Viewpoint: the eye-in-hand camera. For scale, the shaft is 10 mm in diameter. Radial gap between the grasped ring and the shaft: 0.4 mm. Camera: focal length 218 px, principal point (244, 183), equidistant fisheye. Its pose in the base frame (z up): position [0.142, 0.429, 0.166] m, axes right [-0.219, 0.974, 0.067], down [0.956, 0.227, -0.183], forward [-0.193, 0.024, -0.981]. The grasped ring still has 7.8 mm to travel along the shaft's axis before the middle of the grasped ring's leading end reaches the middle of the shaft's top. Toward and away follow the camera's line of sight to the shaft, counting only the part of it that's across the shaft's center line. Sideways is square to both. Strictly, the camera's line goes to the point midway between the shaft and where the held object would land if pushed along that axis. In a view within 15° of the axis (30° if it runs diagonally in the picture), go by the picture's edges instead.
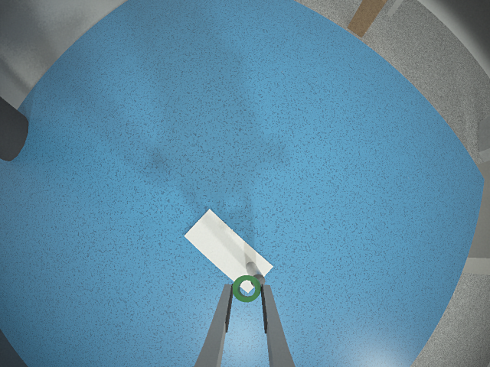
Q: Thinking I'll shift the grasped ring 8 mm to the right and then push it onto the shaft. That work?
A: No. Swing the grasped ring's rear end 5.8 deg to the right and 17.3 deg further from the camera, pivoting on its leading end. Then make that move, and slide it straight on.

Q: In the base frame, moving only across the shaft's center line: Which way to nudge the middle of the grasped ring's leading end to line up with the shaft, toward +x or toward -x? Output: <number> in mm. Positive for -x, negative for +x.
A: 4

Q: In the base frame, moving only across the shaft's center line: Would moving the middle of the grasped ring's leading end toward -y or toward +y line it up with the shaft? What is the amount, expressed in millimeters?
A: +y, 7 mm

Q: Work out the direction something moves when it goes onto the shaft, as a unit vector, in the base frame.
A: [0.00, 0.00, -1.00]

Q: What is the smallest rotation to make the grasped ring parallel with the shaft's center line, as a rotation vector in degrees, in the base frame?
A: [-14, 11, 0]

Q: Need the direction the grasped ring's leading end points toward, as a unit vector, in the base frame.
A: [0.19, 0.24, -0.95]
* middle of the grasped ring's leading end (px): (248, 288)
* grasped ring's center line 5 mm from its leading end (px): (247, 288)
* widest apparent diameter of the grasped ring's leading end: 26 px
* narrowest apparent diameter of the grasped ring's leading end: 25 px
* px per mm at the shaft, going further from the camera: 1.4
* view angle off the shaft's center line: 16.7 deg
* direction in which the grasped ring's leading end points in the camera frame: [0.13, 0.42, 0.90]
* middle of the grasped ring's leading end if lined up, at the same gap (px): (259, 284)
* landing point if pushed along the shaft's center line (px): (247, 284)
